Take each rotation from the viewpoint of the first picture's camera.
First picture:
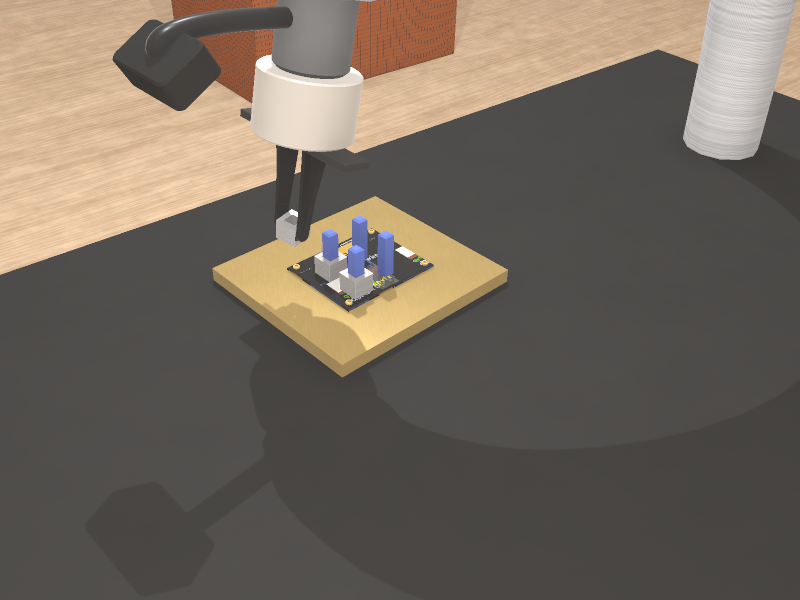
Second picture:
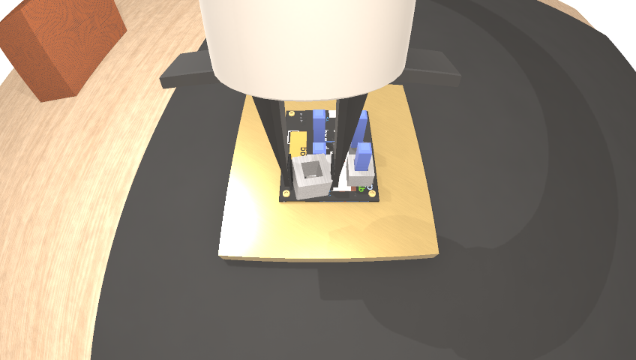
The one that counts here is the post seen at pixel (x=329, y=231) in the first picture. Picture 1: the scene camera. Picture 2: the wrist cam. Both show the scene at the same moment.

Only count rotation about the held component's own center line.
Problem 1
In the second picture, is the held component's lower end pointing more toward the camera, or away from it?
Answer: Away
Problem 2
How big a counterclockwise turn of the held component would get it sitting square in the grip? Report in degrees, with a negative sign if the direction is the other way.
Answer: -13
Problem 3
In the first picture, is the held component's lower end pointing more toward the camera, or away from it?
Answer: Away
